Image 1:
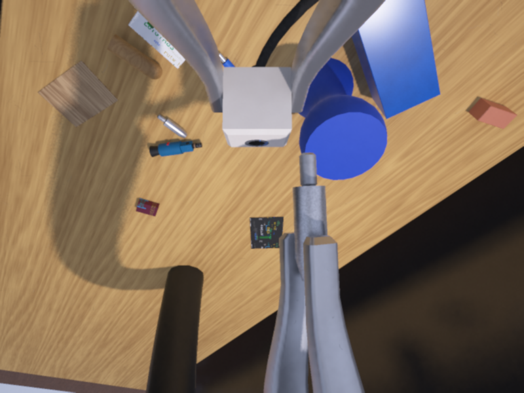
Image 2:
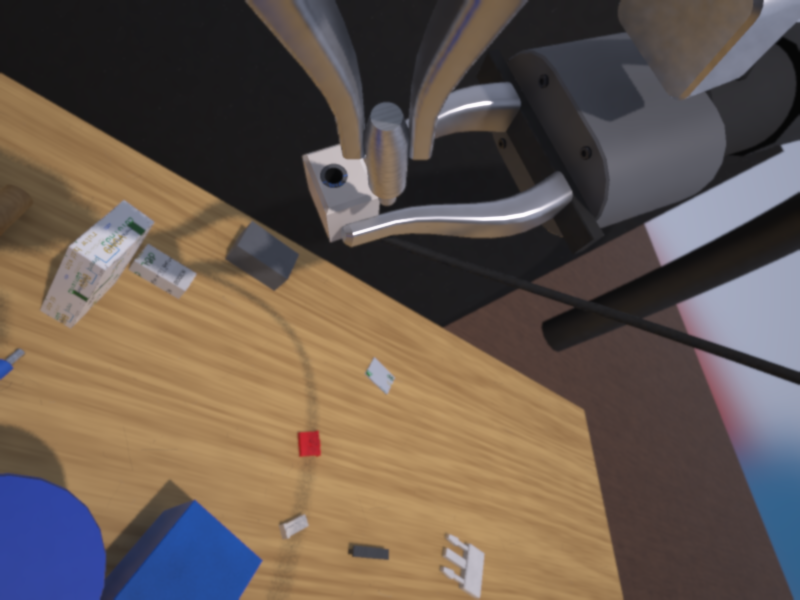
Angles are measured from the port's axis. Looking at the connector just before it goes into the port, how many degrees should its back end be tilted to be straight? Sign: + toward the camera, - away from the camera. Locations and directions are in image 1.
+5°

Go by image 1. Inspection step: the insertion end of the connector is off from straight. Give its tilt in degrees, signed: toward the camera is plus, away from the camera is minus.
5°

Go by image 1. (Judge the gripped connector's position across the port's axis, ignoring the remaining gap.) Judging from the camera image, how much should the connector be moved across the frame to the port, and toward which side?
17.6 mm toward the left

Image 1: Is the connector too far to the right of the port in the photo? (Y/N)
Y

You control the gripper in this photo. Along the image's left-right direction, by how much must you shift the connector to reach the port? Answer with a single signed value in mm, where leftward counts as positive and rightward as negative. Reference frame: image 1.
+17.6 mm

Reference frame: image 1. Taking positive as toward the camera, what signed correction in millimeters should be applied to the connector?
-9.9 mm

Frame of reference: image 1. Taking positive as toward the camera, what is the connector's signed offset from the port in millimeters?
+9.9 mm

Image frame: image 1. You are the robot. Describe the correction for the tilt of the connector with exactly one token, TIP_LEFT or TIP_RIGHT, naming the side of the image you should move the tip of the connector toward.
TIP_RIGHT

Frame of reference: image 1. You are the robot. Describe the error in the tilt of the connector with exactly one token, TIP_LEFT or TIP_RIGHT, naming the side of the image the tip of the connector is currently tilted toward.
TIP_LEFT
